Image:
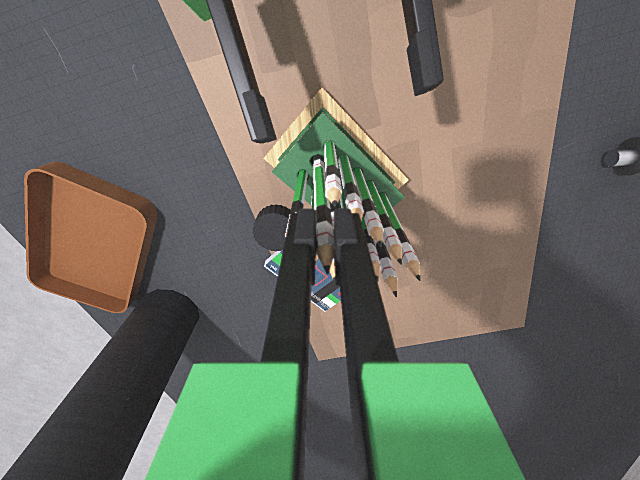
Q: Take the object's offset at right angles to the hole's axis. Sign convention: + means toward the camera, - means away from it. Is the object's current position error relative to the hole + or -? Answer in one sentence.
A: The error is +.
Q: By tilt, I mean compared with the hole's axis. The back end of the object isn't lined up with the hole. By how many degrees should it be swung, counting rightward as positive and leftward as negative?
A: -2°
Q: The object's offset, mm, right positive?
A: 2 mm
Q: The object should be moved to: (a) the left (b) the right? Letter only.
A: a
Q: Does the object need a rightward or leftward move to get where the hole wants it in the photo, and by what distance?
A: Leftward, 2 mm
